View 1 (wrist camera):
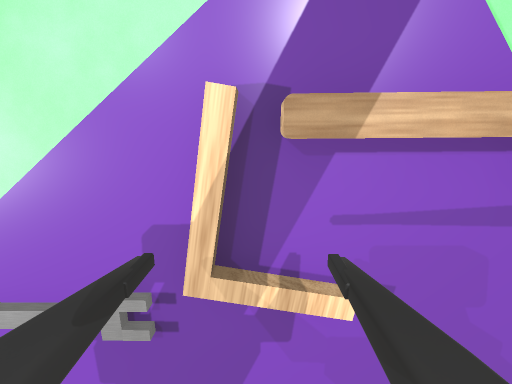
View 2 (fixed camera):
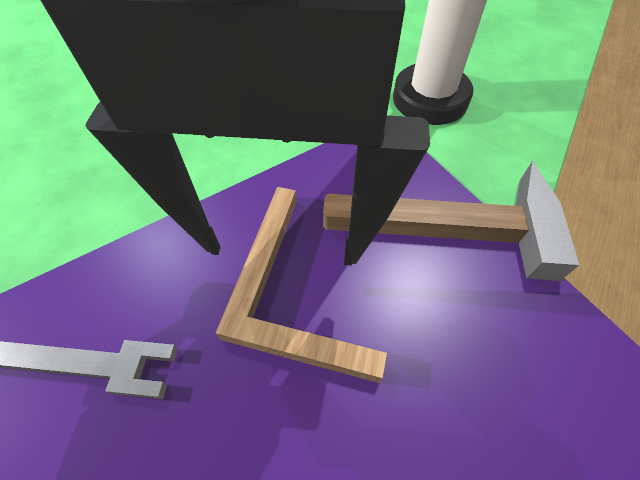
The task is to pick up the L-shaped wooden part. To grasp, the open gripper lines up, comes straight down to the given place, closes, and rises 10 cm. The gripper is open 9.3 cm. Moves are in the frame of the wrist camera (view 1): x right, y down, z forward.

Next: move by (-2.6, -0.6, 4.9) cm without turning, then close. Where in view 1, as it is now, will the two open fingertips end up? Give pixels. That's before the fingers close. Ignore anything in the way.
(147, 232) and (272, 232)

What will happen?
It's held firmly, and lifts cleanly.
